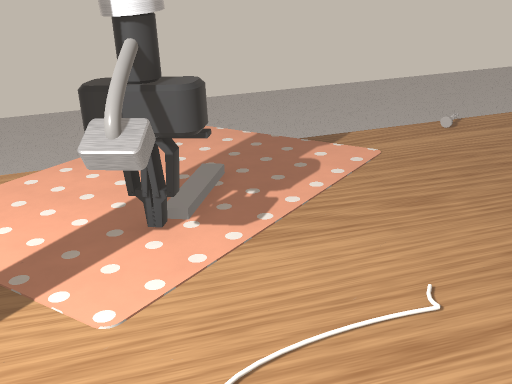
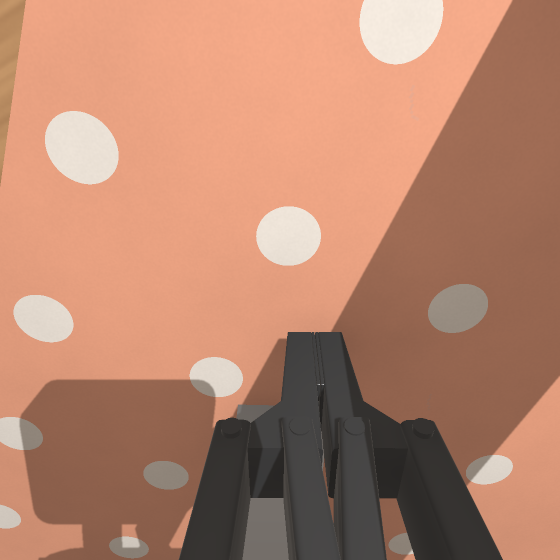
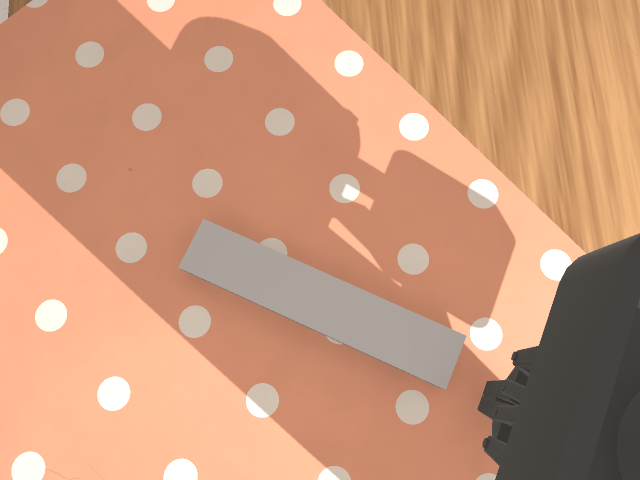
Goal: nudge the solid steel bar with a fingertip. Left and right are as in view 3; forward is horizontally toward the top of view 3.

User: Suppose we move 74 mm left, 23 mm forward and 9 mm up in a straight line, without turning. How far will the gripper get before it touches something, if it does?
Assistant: About 21 mm
